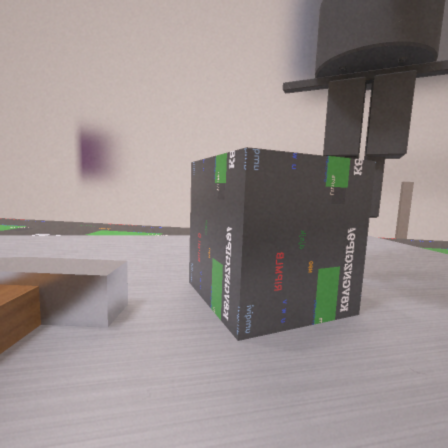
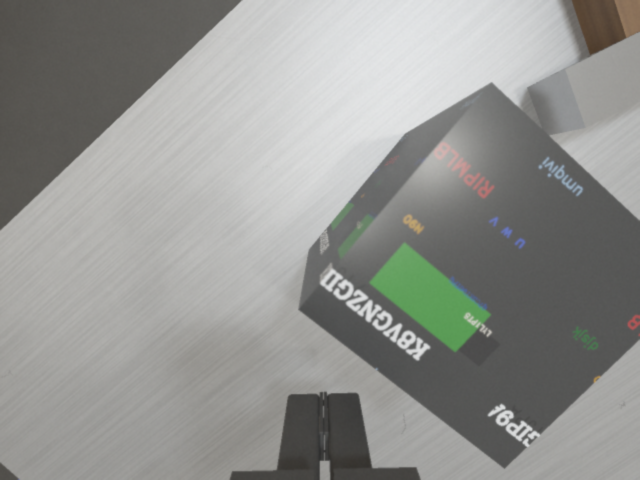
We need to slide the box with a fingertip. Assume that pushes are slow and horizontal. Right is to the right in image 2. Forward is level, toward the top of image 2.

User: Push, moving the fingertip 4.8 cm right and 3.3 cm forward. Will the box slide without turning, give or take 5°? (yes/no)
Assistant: no
